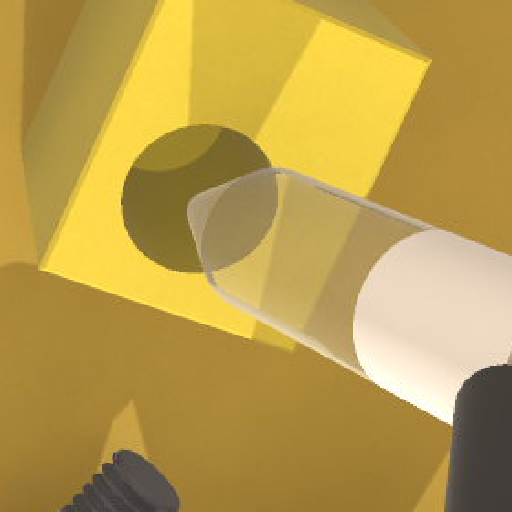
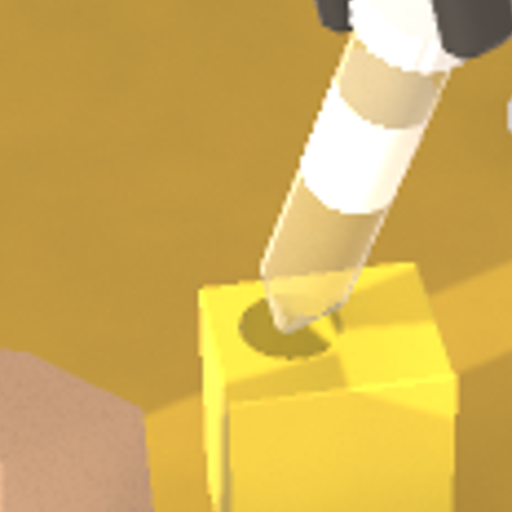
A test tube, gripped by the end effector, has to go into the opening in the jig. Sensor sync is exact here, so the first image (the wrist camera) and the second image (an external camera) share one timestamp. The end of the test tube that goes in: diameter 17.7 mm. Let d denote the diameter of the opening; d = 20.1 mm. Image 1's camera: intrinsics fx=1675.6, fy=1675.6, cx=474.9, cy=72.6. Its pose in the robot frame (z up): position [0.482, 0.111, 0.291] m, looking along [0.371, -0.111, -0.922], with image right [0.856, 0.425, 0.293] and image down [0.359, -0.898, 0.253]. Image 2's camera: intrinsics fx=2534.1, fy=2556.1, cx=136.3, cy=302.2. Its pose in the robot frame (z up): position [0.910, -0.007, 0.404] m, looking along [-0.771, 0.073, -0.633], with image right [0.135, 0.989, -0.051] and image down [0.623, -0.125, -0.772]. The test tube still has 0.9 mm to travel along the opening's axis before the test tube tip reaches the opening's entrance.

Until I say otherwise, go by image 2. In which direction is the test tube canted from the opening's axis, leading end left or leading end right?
Left
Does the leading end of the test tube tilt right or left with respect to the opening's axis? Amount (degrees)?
Left, 14°
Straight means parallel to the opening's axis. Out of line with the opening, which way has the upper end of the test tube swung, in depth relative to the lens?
Toward the lens
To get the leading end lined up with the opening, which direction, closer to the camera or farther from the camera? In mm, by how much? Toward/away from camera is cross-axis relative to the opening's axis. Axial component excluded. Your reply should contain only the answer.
Farther, 0.6 mm
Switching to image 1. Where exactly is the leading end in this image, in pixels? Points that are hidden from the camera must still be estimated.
x=202, y=209
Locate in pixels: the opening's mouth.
x=200, y=199
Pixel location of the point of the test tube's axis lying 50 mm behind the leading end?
x=434, y=317
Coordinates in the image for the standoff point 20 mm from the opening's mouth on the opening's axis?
x=225, y=254
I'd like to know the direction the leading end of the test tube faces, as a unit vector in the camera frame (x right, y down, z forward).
[-0.61, -0.16, 0.77]
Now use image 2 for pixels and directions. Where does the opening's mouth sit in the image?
x=290, y=325
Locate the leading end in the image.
x=286, y=323
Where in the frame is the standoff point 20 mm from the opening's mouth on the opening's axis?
x=289, y=243
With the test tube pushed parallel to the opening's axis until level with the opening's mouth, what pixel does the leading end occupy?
x=286, y=327
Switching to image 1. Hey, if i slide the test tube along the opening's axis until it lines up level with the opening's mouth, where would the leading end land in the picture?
x=201, y=207
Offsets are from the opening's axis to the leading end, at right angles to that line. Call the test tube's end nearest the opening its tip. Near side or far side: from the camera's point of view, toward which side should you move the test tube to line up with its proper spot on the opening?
Near side
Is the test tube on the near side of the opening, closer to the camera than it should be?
No
